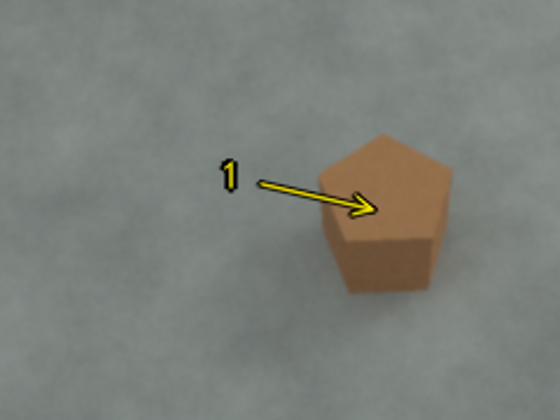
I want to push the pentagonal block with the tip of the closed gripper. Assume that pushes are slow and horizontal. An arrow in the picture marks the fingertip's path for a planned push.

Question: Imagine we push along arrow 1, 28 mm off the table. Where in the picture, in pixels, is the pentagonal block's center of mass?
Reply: (386, 219)

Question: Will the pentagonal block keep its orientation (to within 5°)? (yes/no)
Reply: yes
